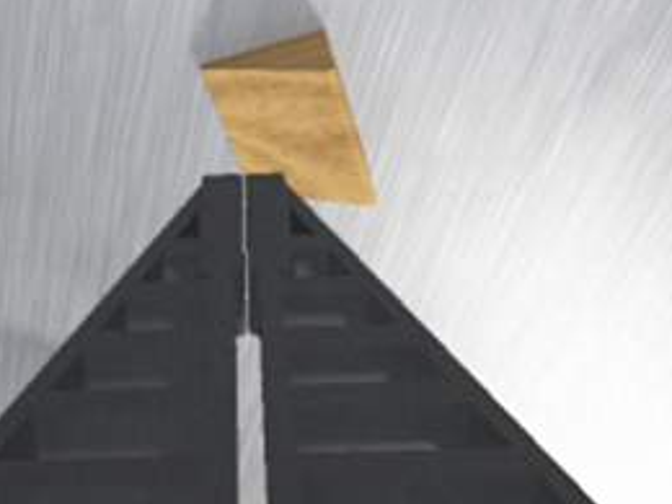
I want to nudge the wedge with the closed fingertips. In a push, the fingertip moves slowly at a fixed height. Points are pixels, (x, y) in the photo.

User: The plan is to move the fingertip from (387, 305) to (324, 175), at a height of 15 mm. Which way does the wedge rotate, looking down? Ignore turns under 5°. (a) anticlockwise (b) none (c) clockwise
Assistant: b

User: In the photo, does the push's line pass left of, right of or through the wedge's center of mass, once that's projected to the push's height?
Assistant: Through it

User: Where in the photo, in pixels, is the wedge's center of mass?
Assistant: (303, 122)

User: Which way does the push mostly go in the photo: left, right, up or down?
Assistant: up
